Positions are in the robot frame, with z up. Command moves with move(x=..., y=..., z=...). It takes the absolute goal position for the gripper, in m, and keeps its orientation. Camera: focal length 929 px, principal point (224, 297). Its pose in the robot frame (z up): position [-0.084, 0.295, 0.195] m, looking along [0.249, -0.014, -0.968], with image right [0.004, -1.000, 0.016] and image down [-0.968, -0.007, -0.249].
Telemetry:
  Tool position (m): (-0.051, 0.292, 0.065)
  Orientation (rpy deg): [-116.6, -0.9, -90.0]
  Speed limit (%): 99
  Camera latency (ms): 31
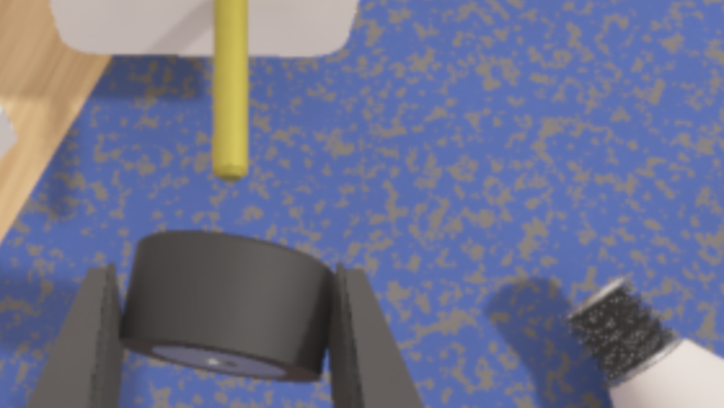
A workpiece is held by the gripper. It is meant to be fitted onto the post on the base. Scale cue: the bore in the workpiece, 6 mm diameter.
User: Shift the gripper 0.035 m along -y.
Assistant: move(x=-0.051, y=0.257, z=0.065)
